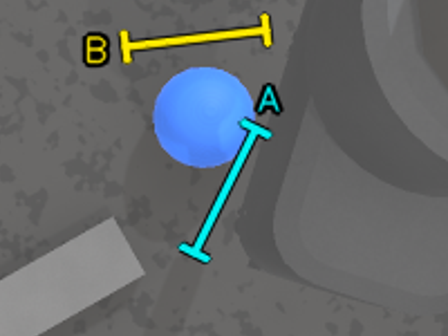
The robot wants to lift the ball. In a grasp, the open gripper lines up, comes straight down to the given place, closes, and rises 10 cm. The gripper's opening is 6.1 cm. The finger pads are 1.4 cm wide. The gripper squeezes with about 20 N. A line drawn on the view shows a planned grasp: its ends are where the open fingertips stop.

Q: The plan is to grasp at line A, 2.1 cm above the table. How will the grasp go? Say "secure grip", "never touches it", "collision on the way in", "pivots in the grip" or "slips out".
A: collision on the way in
